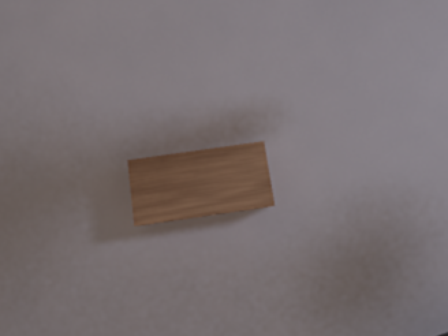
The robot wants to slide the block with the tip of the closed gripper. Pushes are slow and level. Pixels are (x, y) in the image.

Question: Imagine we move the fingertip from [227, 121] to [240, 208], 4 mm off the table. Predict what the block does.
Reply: It slides, and turns clockwise by about 45° (seen from above).
